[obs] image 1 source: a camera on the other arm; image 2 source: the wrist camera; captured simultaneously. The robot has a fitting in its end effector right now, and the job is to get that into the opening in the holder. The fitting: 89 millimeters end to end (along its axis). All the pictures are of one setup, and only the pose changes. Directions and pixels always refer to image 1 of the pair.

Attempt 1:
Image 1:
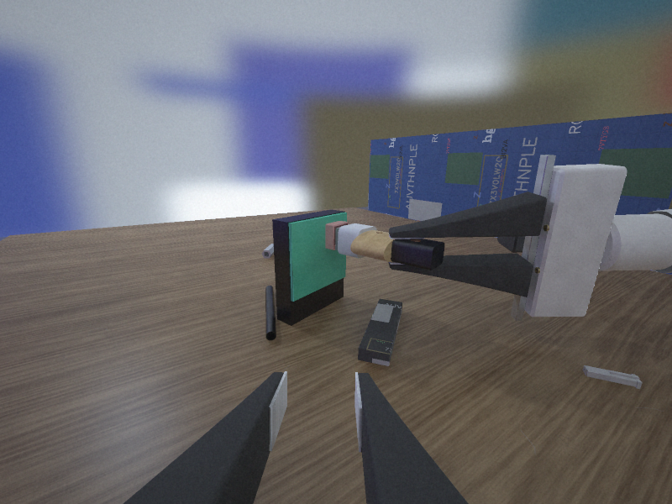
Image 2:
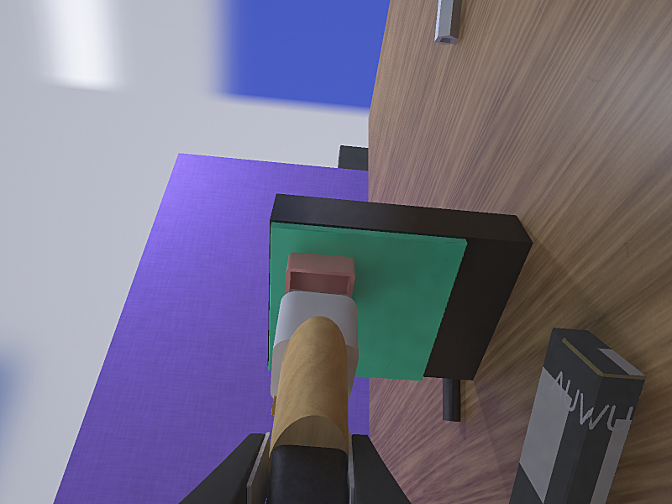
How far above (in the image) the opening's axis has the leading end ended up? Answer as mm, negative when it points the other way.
-1.0
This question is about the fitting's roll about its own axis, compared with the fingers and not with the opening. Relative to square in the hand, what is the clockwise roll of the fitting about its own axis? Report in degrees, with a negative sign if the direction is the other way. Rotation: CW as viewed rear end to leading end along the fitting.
+7
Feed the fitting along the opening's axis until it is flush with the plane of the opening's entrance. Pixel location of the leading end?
(338, 236)

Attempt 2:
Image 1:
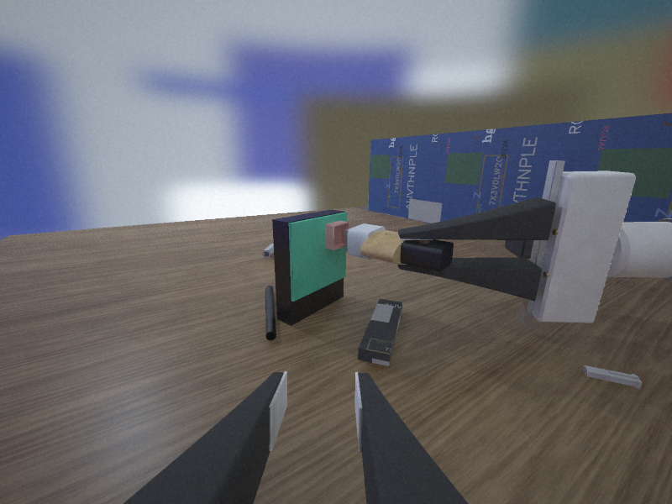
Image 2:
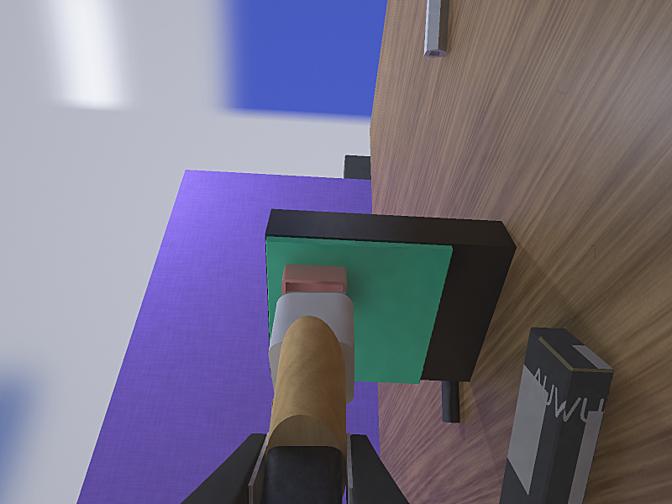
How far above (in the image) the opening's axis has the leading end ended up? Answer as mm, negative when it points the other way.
-0.1
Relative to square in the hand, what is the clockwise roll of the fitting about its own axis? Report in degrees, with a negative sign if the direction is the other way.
-1
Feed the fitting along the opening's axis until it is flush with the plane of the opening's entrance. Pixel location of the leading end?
(343, 236)

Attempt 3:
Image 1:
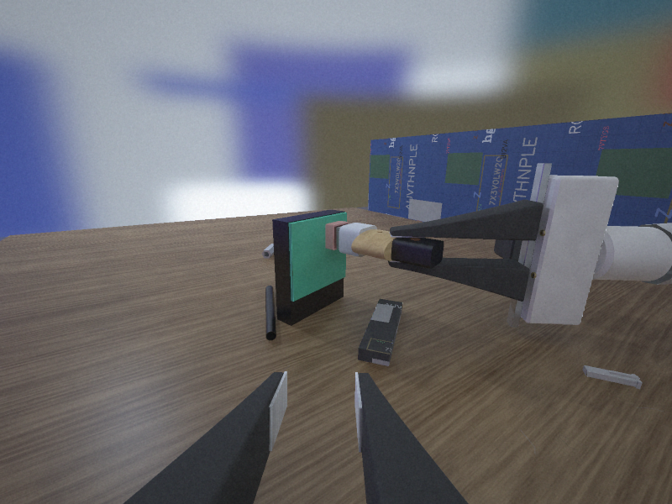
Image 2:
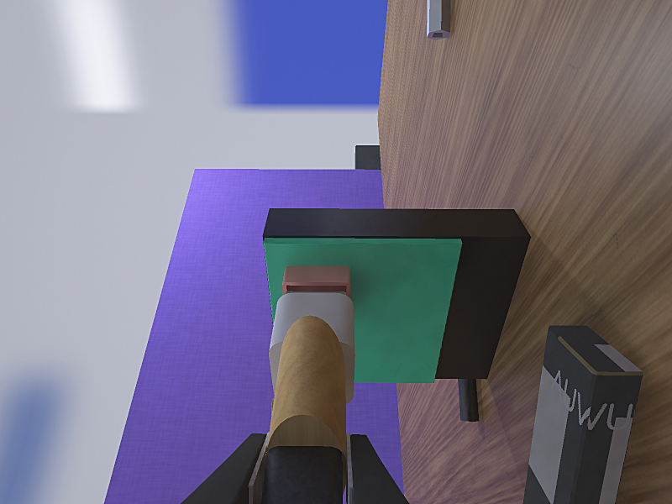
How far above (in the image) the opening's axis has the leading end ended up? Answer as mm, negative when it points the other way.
0.0
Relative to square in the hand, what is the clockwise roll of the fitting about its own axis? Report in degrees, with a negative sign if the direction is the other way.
0
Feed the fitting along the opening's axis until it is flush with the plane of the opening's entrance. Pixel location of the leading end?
(341, 235)

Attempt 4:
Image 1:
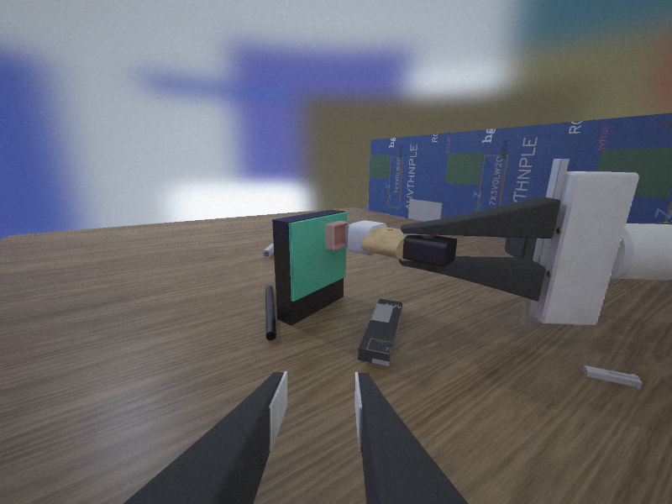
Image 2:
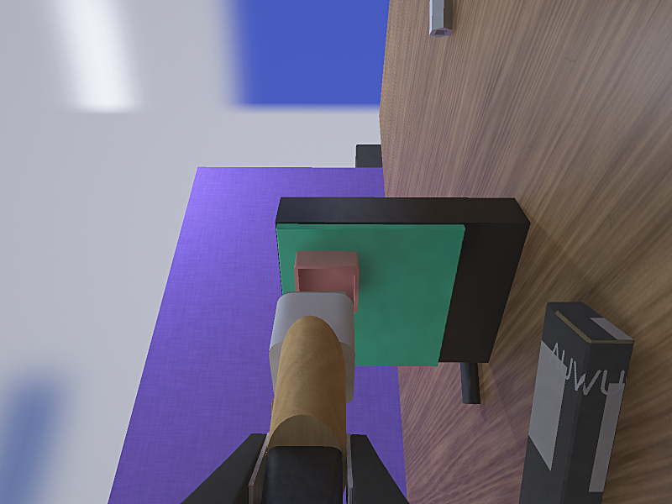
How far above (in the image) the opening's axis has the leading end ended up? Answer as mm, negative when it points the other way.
+3.2
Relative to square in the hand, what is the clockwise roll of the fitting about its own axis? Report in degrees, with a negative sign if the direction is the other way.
0
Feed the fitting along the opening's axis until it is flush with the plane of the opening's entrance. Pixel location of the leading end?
(341, 232)

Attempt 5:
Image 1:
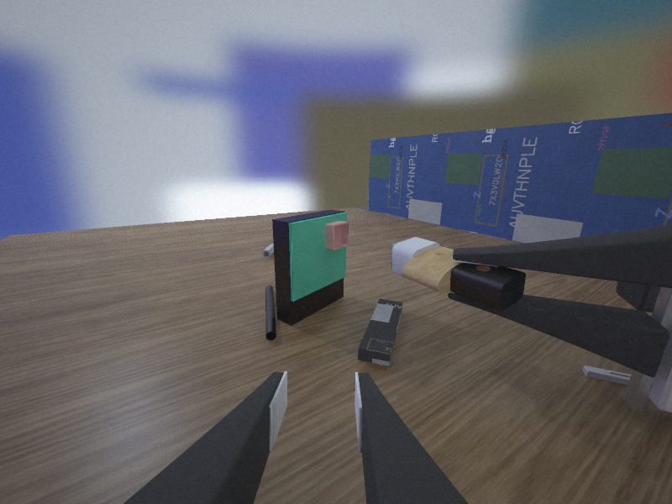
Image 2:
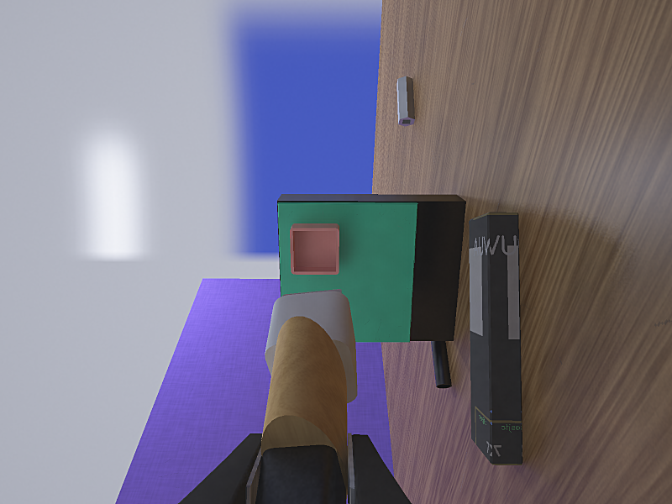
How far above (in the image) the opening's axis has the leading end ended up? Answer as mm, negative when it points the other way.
-4.5
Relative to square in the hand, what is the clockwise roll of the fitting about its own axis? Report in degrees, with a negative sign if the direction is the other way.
-8
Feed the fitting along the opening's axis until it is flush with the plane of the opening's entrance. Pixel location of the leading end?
(339, 240)
